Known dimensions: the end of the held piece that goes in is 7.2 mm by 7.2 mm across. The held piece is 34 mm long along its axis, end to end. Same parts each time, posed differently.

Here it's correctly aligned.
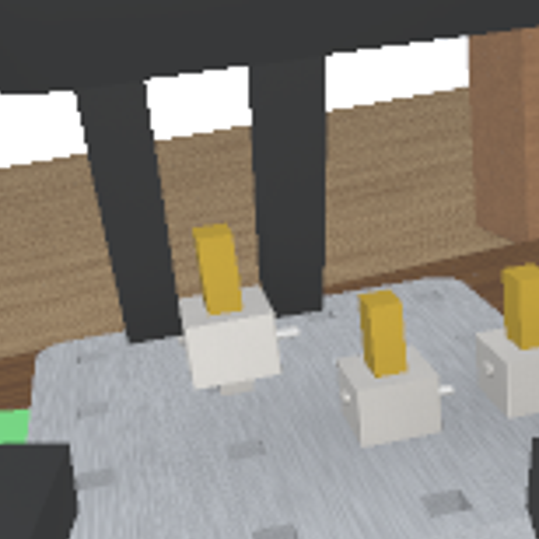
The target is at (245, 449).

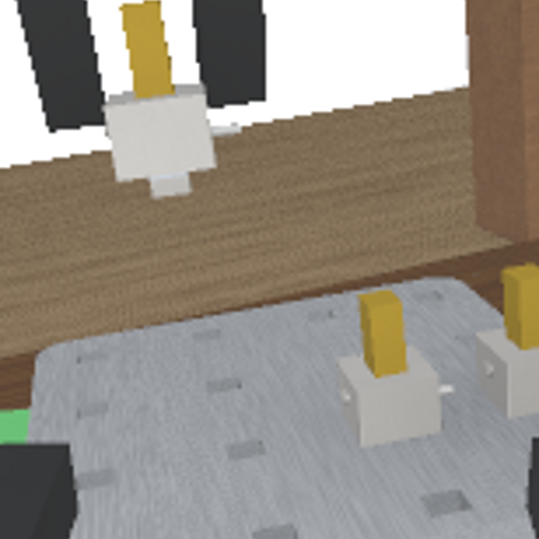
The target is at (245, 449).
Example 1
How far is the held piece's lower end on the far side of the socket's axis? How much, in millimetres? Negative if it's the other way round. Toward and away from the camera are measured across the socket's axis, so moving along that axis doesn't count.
-4
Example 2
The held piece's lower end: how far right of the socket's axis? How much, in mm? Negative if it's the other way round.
-6
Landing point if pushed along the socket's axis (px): (217, 462)
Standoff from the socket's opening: 59 mm

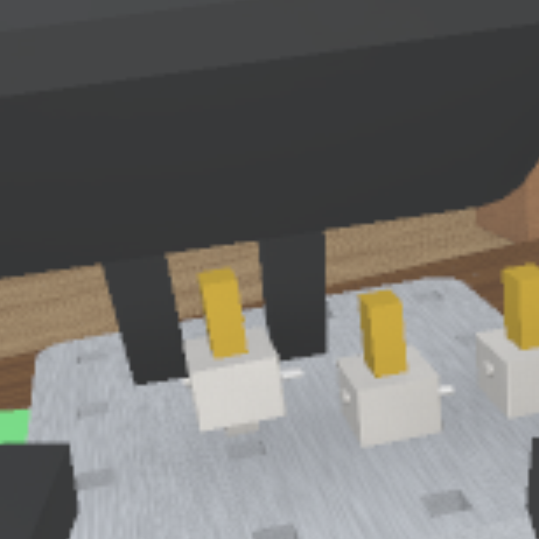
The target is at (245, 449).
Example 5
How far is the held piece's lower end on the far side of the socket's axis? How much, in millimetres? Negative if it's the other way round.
0
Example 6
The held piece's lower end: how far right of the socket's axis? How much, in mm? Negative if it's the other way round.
0
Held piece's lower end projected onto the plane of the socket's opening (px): (244, 449)
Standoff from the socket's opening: 6 mm

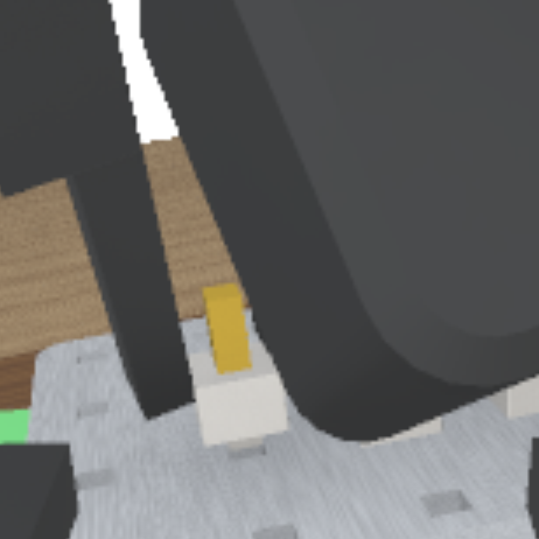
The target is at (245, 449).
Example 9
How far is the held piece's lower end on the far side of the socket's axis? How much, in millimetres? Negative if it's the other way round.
0
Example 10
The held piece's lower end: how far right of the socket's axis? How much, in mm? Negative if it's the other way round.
0
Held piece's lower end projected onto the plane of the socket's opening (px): (245, 449)
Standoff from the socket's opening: 2 mm

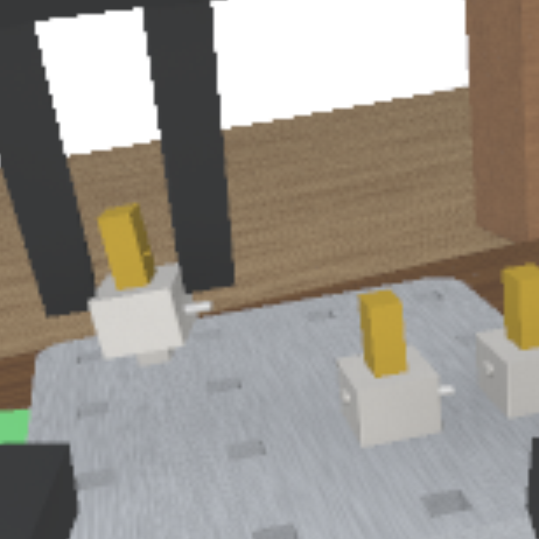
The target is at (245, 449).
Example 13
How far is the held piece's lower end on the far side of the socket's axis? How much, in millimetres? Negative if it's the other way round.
18
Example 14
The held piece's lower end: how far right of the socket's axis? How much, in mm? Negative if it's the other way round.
-16
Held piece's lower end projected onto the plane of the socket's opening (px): (171, 428)
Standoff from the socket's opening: 18 mm

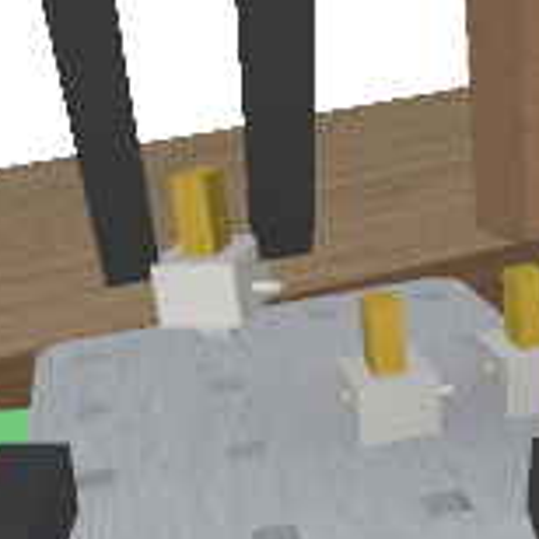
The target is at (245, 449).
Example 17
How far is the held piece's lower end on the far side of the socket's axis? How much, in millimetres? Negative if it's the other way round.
4
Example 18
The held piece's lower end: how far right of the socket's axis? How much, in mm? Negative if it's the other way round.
-1
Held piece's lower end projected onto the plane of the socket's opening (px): (238, 441)
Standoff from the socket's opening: 26 mm

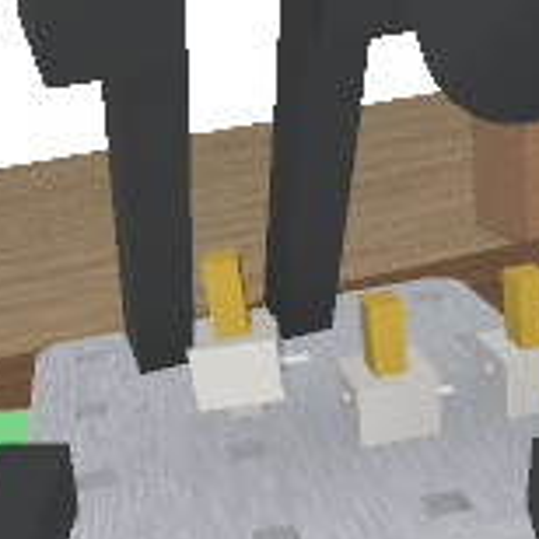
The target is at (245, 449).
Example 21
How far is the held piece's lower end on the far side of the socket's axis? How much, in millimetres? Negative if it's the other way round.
-1
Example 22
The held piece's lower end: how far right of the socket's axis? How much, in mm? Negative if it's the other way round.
2
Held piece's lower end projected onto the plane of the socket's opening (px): (253, 449)
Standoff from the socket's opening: 9 mm

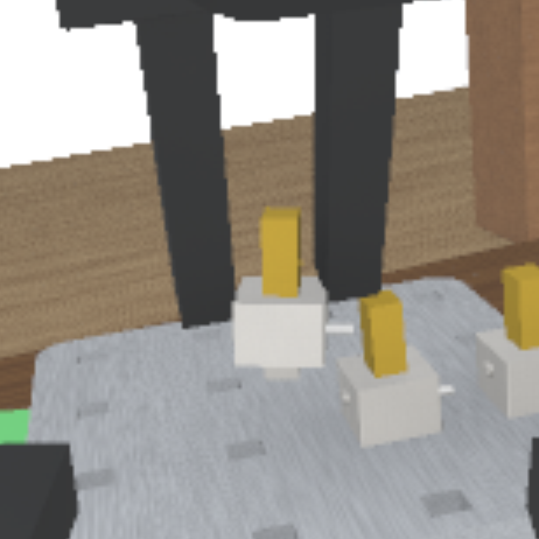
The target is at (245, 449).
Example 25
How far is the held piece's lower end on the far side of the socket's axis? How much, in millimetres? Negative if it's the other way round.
-1
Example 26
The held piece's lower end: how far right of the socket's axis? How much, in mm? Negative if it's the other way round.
10
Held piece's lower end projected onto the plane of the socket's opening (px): (292, 445)
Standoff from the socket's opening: 17 mm
